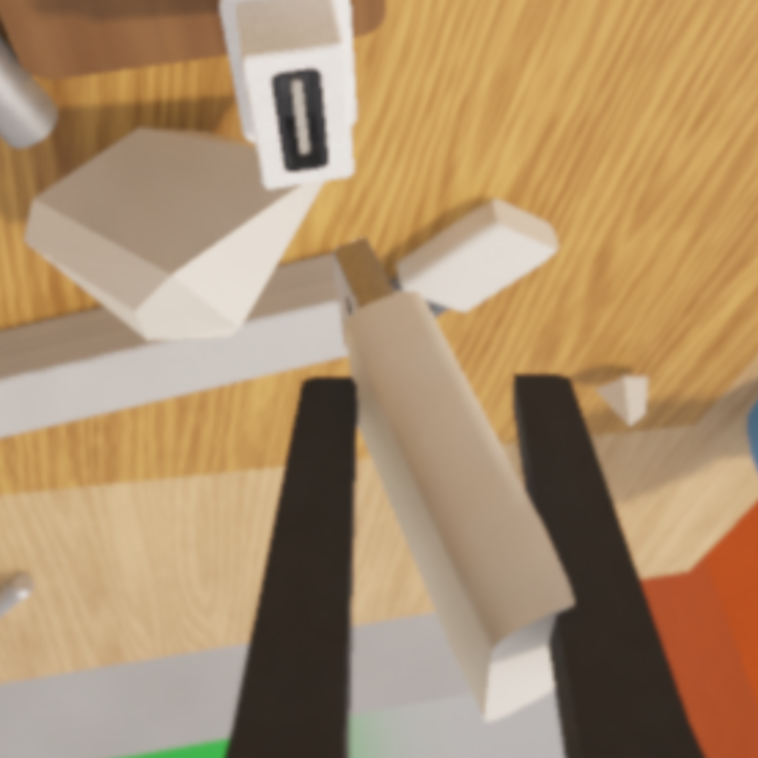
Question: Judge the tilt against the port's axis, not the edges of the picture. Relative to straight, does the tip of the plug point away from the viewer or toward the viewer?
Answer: away
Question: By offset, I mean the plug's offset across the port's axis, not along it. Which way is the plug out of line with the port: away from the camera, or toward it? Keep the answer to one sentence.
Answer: It is out of line toward the camera.
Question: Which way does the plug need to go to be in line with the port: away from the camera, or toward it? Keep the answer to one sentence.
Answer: It needs to go away from the camera.
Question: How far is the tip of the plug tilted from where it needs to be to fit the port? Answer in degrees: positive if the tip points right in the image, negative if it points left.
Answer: -13°
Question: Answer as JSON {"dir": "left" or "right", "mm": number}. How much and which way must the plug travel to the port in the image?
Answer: {"dir": "left", "mm": 3.1}
